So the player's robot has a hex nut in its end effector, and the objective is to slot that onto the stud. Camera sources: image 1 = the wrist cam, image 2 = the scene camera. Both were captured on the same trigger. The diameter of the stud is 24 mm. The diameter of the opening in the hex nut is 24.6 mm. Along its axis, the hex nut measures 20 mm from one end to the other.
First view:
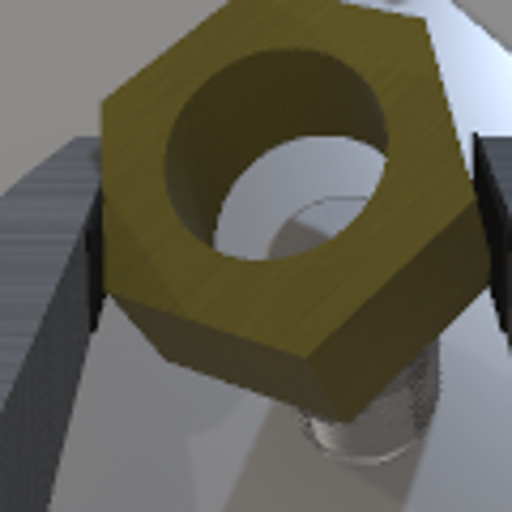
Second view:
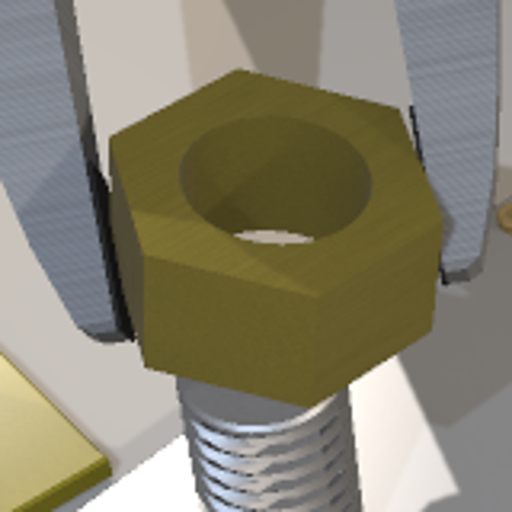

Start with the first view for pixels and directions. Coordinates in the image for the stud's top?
(347, 277)
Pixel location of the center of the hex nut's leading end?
(314, 229)
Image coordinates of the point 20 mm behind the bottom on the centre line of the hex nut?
(275, 148)
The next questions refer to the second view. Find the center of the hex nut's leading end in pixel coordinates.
(271, 293)
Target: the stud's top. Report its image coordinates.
(260, 368)
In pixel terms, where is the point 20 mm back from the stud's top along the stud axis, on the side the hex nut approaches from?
(244, 264)
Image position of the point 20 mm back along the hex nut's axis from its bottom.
(276, 180)
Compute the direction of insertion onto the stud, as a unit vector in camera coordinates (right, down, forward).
[-0.04, 0.63, 0.78]
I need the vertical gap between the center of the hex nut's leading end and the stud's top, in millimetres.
14 mm
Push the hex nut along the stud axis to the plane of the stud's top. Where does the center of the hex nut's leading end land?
(282, 365)
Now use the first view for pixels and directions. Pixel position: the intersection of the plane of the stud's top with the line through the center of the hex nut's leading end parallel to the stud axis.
(323, 278)
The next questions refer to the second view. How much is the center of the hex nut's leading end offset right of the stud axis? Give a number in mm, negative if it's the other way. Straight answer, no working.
3
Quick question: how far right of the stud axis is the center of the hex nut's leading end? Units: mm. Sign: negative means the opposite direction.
3
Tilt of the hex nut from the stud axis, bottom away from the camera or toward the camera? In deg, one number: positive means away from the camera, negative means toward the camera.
0
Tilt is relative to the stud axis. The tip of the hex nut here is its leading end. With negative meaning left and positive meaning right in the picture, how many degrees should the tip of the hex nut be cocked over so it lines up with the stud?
7°
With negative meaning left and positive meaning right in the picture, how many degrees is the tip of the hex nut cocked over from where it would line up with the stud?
-7°
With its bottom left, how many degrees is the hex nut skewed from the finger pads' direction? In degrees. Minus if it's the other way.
13
